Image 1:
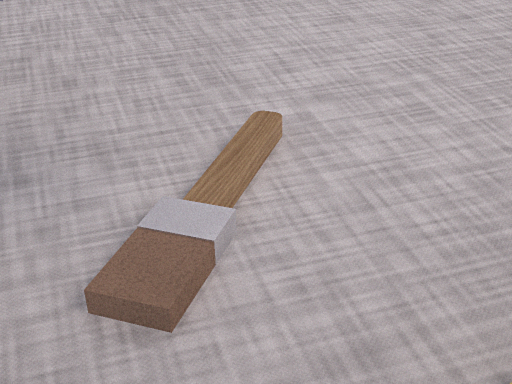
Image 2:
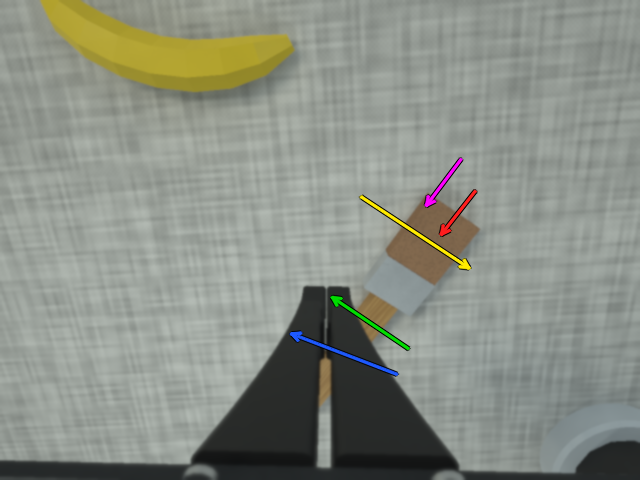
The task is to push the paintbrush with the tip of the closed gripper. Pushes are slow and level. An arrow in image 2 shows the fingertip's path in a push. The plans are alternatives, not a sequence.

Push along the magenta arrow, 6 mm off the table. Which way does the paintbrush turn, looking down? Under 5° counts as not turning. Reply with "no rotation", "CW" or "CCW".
no rotation

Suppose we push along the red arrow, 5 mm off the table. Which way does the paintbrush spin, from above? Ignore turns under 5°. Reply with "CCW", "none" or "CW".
none
